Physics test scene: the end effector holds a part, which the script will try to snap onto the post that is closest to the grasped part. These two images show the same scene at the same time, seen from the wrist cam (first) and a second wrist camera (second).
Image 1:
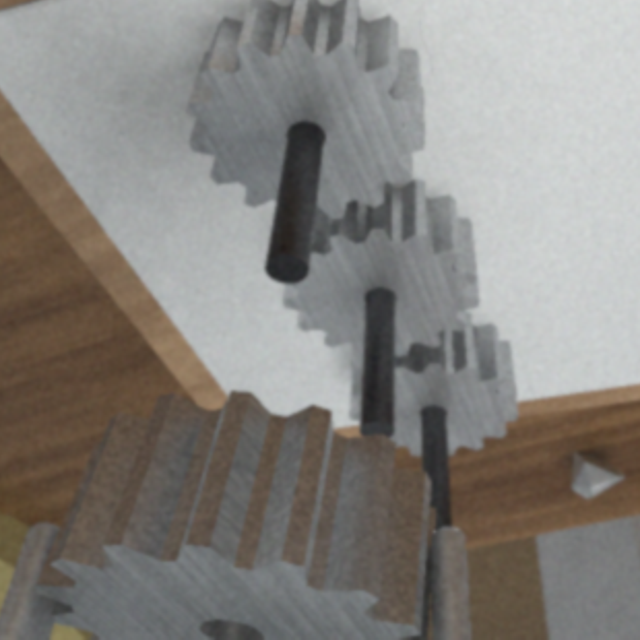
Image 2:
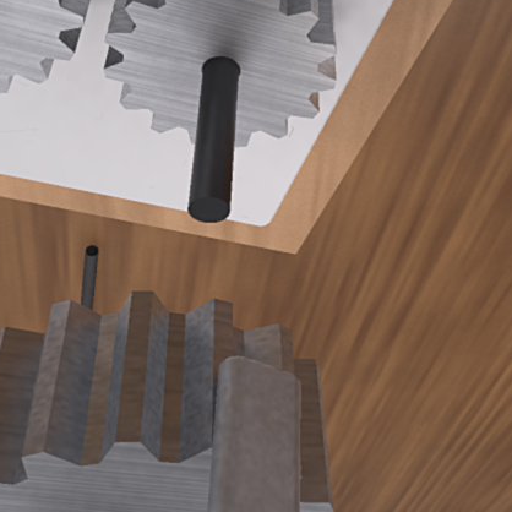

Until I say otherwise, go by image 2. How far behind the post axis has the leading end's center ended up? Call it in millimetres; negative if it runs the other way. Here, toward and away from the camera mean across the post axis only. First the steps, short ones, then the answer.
Image 2: leading end at (149, 396), post at (209, 210)
Image 1: leading end at (265, 488), post at (286, 269)
Let g be the gap along the axis, d the offset away from image 2's camera, and s the offset to the right in image 2
s ≈ -6.1 mm
In image 2 it looks 25.5 mm out along the axis: 0.8 g + 0.59 d + 0.02 s = 25.5
In image 1 it looks 30.1 mm out along the axis: 0.76 g - 0.39 d - 0.52 s = 30.1
Solving: g = 34.0 mm, d = -2.7 mm
=> -2.7

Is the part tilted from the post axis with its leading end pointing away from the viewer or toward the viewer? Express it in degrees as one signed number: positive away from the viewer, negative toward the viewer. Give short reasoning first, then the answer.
Leading end at (149, 396)
10 mm back along its center line: (143, 471)
If it were straight, that would be at (139, 474)
The difference has a component of 2.5 px toward the viewer
At about 3.04 px/mm, that's 2.5 / 3.04 = 0.8 mm
Its tail end leans asin(0.8 / 10) = 5° that way, so its leading end points away from the viewer
=> 5

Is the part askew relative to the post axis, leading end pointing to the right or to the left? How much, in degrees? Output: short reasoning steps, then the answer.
Leading end at (149, 396)
10 mm back along its center line: (143, 471)
If it were straight, that would be at (139, 474)
The difference has a component of 3.5 px to the right
At about 7.9 px/mm, that's 3.5 / 7.9 = 0.4 mm
Its tail end leans asin(0.4 / 10) = 2° that way, so its leading end points to the left
=> 2° left

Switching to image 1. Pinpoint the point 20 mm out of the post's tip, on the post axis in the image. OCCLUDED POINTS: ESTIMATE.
(271, 373)

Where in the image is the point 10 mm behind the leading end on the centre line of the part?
(247, 563)

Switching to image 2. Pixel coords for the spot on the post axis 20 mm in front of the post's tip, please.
(199, 317)

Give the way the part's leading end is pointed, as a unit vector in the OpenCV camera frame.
[-0.06, -0.61, 0.79]

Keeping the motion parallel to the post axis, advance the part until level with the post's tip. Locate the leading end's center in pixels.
(174, 197)

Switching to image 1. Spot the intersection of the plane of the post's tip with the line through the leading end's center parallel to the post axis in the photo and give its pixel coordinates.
(291, 295)
